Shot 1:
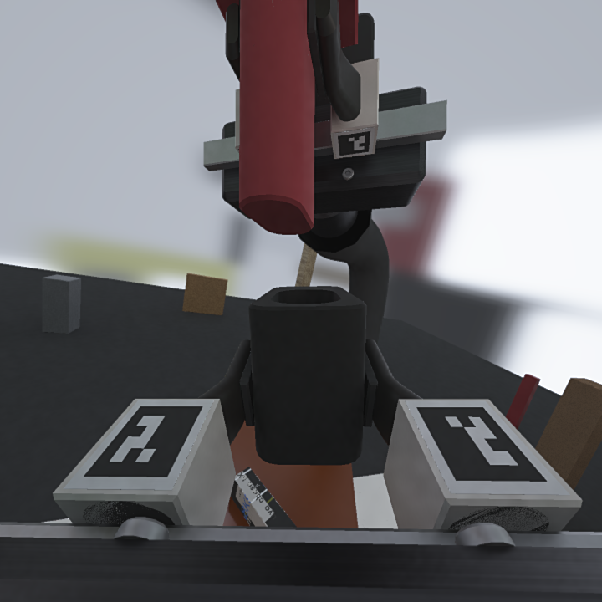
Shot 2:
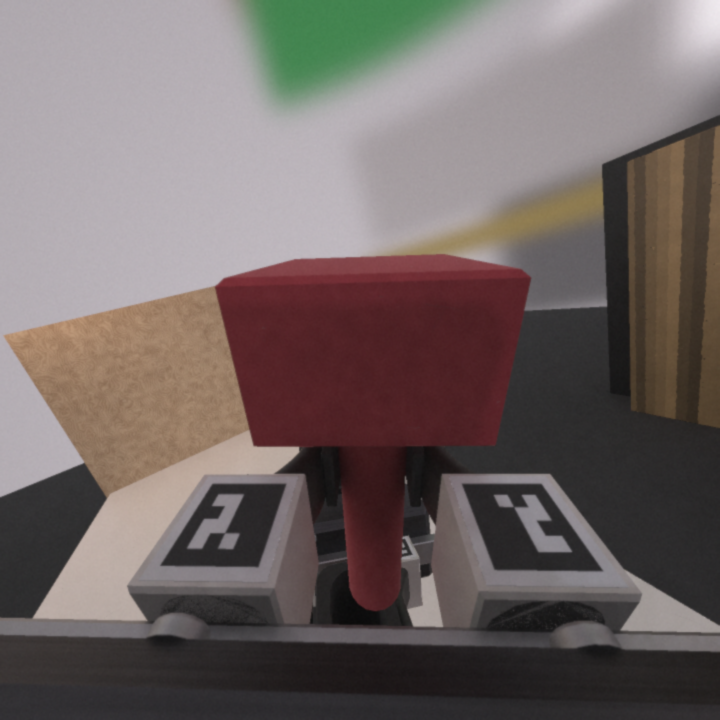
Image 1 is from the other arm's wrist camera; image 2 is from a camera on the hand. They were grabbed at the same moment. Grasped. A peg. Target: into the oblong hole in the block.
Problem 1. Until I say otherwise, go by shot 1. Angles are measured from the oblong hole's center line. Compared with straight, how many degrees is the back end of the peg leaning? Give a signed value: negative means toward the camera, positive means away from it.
+8.3°
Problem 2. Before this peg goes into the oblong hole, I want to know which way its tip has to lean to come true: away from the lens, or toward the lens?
Away from the lens
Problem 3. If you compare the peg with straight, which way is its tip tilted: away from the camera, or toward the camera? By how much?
Toward the camera, 8.3 degrees
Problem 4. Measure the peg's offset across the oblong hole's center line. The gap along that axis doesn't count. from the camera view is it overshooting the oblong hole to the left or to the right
to the left
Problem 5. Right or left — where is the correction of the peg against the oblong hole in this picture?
Right
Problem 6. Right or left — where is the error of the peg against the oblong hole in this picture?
Left
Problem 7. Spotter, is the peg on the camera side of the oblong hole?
Yes
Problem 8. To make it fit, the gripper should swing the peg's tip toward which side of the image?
Right
